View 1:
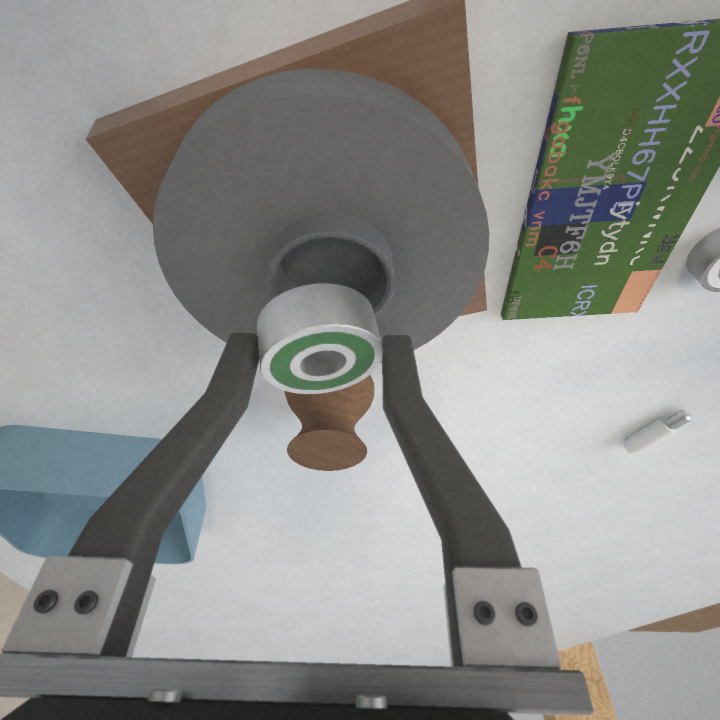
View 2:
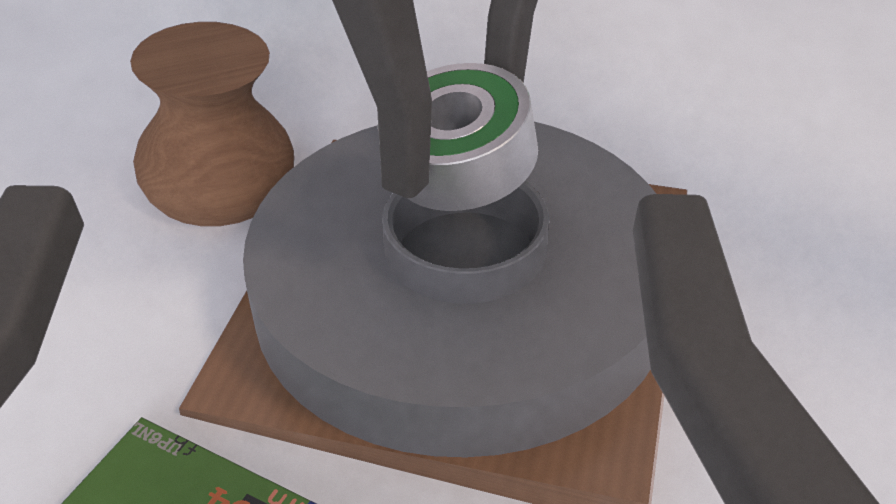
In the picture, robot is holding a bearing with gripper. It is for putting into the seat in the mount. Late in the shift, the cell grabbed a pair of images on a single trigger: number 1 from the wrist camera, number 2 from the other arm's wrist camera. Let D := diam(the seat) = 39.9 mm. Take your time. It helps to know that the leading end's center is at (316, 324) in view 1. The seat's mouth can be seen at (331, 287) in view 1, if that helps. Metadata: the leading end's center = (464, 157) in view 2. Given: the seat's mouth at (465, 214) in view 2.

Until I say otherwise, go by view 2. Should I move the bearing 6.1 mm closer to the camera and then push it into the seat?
Not yet. Tilt the bearing's tail end 9.6 deg right and 4.8 deg farther from the camera, pivoting on its leading end. Then make that move, and guide it straight in.
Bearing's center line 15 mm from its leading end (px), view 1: (322, 360)
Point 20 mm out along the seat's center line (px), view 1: (331, 328)
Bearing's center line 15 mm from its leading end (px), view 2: (453, 114)
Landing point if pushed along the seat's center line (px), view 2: (464, 200)
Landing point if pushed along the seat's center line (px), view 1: (317, 294)
